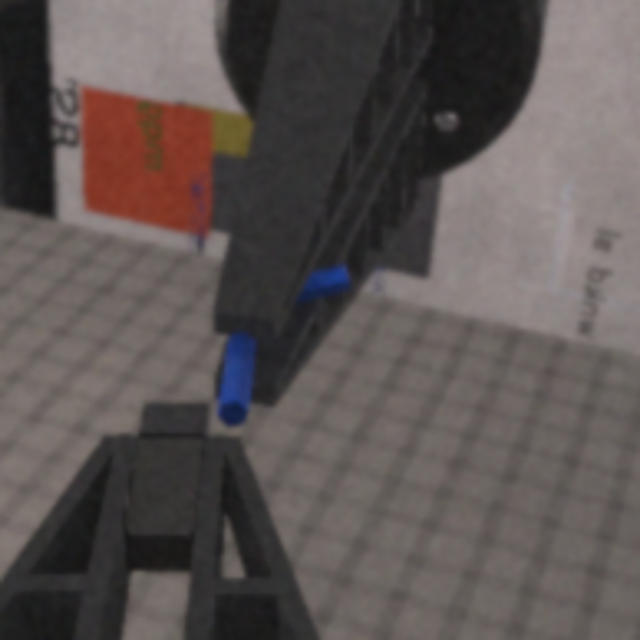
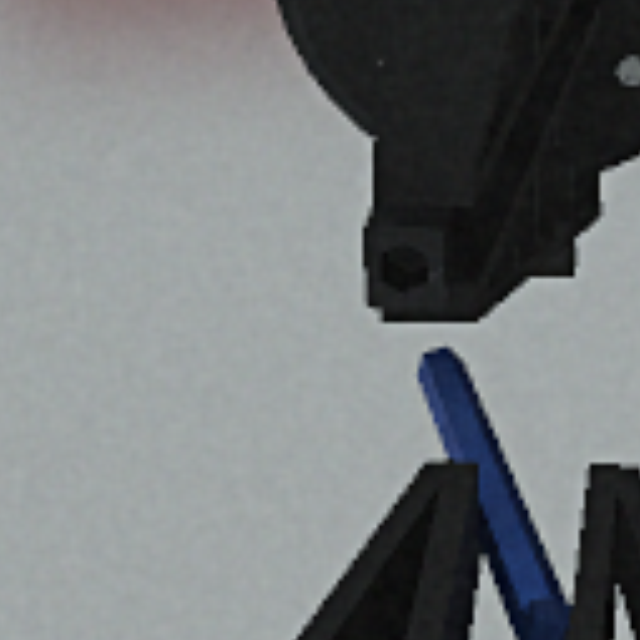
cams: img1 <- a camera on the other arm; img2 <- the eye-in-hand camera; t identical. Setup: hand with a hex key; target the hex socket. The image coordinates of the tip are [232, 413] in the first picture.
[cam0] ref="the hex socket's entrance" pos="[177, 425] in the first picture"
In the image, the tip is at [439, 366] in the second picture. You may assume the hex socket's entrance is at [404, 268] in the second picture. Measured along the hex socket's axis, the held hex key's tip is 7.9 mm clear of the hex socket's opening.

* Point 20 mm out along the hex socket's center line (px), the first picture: [188, 339]
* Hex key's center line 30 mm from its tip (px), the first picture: [242, 341]
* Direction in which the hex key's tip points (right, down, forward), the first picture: [0.00, 0.35, -0.94]
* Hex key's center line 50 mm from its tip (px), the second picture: [549, 639]
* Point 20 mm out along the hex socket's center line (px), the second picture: [377, 352]
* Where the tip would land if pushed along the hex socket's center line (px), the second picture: [447, 333]
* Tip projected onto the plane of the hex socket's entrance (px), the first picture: [230, 450]

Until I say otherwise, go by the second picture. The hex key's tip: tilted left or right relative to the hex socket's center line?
Left

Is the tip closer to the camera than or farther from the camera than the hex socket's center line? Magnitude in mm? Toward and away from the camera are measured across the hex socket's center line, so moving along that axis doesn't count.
Farther, 5.3 mm

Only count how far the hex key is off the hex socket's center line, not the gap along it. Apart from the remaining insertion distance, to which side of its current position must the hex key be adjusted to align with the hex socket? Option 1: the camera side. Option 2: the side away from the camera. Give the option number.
1

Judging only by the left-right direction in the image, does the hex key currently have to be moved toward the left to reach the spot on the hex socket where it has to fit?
Yes

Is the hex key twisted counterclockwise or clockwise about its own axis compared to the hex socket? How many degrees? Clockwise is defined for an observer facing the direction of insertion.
Clockwise, 16°

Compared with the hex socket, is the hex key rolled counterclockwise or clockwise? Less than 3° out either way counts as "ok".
Clockwise
